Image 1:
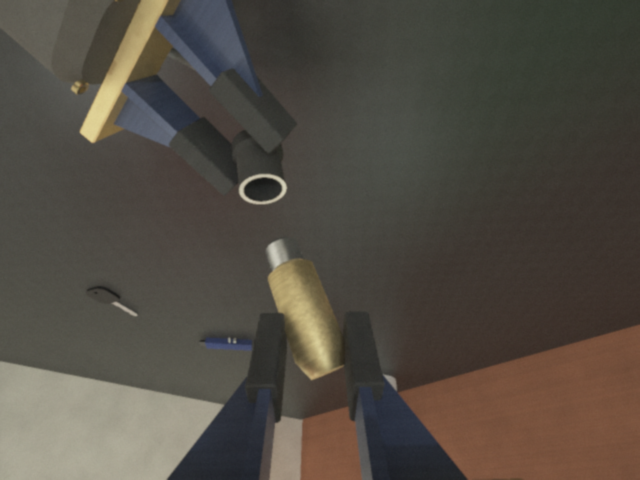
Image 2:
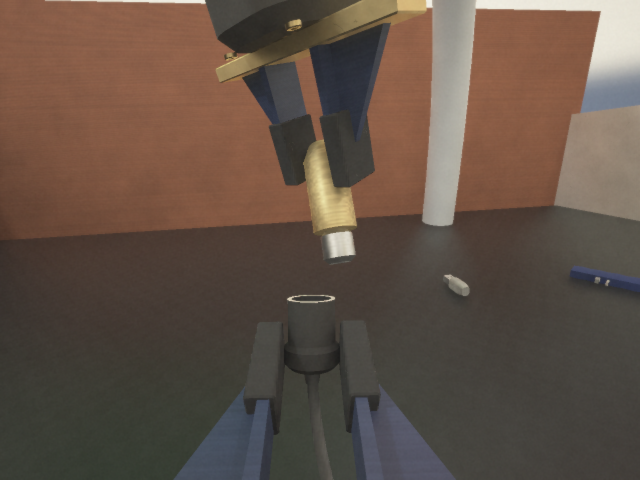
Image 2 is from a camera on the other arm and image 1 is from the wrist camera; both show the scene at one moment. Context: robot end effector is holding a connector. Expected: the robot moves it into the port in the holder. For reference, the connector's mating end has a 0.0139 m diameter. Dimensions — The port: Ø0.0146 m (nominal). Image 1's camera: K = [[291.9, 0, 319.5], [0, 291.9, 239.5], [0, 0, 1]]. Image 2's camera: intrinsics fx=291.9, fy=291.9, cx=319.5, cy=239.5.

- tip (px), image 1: (280, 243)
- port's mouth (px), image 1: (263, 190)
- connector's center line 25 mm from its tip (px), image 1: (300, 297)
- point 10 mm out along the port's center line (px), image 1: (266, 212)
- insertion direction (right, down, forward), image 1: [-0.20, -0.87, 0.45]
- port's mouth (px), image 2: (311, 298)
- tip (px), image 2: (340, 262)
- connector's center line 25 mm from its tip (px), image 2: (331, 206)
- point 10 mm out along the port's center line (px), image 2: (311, 270)
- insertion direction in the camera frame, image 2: [0.01, 1.00, -0.04]
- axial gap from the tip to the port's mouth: 12.3 mm
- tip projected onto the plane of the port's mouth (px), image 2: (341, 291)
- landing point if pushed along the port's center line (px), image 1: (276, 218)
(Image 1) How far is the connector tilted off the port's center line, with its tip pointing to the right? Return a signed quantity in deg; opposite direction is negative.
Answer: -10
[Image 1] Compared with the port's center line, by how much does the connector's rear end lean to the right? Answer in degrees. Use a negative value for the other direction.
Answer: 10
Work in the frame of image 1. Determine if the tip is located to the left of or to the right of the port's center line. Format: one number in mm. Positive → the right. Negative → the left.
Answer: 3.4
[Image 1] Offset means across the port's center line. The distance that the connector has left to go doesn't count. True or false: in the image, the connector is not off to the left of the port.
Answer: True
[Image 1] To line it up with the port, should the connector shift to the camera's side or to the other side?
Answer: the camera's side
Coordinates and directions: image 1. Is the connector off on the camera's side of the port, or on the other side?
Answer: the other side
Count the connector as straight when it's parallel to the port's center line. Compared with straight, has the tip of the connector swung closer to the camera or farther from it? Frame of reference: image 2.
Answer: closer
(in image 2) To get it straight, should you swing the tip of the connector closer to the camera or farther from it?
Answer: farther
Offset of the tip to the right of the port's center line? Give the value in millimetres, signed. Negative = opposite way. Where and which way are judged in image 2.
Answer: 11.7
